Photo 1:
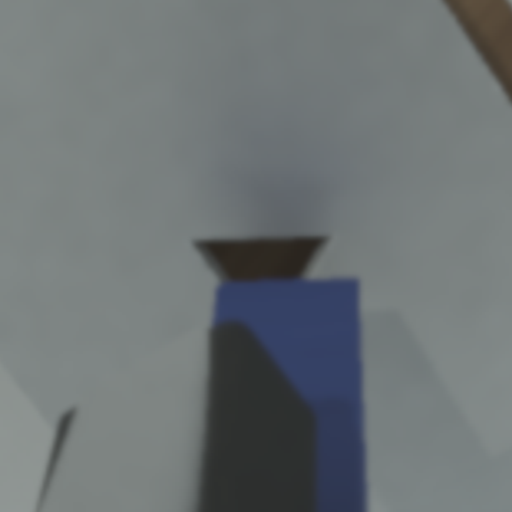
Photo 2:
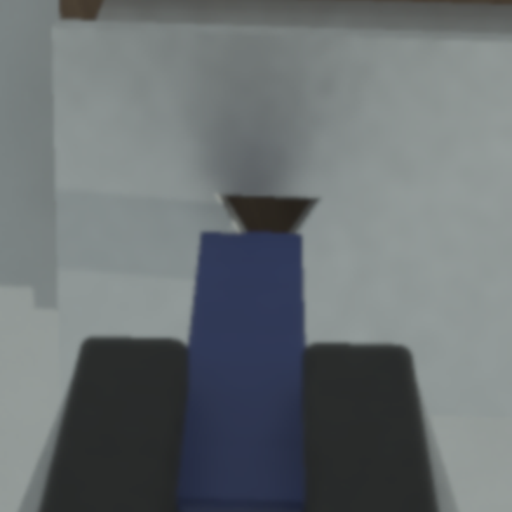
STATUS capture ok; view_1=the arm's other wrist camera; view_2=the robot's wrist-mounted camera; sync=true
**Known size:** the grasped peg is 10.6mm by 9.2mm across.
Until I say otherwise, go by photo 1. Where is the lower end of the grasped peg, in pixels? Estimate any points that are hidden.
(290, 313)
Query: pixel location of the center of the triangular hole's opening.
(263, 276)
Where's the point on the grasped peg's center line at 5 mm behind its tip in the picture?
(289, 349)
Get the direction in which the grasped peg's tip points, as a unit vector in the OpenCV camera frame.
[0.04, -0.27, 0.96]
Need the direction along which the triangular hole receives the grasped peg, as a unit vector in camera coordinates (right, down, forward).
[0.04, -0.27, 0.96]
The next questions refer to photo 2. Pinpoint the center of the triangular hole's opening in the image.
(268, 223)
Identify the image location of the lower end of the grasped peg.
(251, 256)
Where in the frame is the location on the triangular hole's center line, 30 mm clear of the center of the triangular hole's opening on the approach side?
(265, 402)
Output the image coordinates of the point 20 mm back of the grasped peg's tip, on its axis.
(246, 375)
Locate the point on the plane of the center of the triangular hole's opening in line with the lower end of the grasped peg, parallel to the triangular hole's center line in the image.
(252, 235)
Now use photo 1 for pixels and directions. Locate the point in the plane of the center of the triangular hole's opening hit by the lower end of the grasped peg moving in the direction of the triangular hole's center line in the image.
(291, 284)
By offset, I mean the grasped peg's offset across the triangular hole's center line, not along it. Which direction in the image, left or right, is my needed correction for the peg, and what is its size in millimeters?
Left, 2.2 mm
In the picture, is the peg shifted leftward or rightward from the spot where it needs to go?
It's shifted rightward.
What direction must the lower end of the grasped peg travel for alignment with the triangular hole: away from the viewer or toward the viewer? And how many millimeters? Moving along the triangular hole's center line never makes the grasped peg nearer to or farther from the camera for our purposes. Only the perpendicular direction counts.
0.5 mm toward
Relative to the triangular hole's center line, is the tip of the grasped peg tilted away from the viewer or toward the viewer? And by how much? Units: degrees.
0 deg
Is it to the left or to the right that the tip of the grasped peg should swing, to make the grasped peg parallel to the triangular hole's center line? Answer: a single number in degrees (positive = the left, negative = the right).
0
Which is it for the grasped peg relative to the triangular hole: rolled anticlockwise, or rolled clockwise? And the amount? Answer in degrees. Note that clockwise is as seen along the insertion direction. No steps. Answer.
1 deg anticlockwise
